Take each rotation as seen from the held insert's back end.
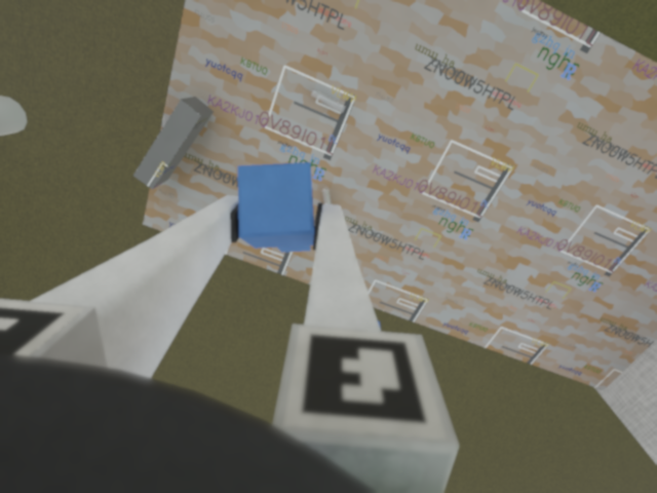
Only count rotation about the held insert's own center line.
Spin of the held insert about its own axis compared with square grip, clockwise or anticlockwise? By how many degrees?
8 deg anticlockwise

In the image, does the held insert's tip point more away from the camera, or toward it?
Away
